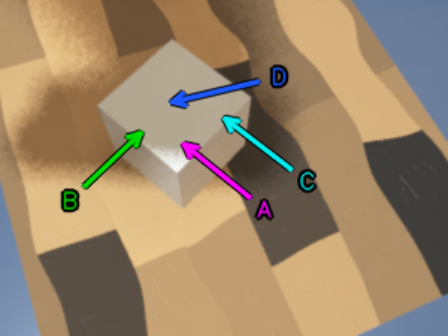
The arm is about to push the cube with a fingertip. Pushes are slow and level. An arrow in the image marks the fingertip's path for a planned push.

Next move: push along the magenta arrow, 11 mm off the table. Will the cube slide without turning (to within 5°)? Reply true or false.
true
